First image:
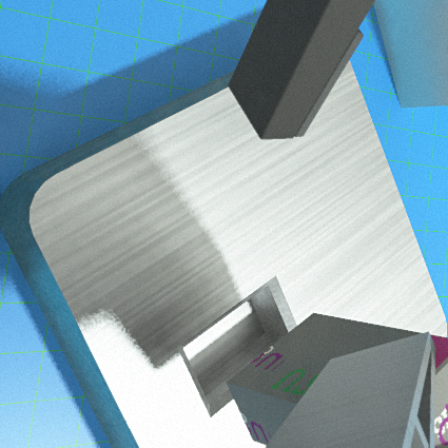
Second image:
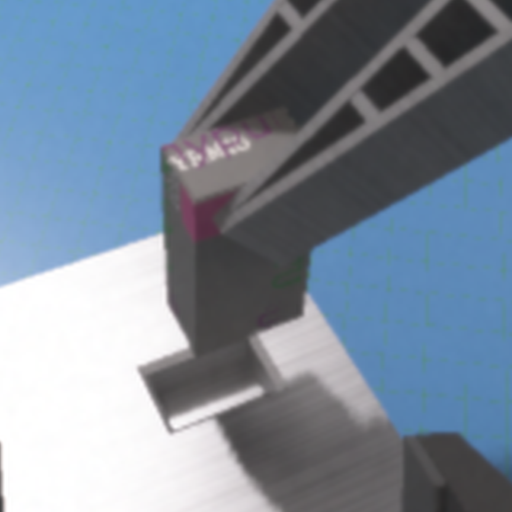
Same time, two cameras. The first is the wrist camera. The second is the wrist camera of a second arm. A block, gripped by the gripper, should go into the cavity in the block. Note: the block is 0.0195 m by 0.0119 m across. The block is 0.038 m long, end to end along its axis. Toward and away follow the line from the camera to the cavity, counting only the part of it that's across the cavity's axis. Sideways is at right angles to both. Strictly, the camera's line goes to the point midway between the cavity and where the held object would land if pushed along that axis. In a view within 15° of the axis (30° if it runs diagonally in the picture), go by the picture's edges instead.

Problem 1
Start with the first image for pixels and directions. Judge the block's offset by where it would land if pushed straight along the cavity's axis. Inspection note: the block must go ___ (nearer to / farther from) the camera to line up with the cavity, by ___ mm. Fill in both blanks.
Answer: Farther from, 3 mm
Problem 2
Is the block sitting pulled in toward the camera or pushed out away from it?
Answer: Pulled in toward the camera, 3 mm.
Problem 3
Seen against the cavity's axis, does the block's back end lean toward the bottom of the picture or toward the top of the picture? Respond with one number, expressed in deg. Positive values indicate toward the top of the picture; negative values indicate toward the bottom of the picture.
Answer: 0
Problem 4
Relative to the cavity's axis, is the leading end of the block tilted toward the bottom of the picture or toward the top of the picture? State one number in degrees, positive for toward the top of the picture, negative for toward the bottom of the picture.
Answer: 0
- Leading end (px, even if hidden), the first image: (282, 374)
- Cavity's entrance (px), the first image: (244, 344)
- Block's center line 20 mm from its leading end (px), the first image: (356, 393)
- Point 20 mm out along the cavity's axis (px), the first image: (309, 359)
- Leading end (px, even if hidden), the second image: (234, 311)
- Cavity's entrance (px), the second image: (211, 377)
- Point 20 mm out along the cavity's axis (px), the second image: (210, 313)
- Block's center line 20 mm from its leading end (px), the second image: (237, 235)
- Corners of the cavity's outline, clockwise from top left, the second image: (145, 370), (246, 331), (277, 384), (173, 425)
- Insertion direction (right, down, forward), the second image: [-0.02, 0.71, 0.70]
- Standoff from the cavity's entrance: 0.018 m
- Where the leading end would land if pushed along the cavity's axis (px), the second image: (233, 367)
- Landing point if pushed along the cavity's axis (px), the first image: (226, 359)
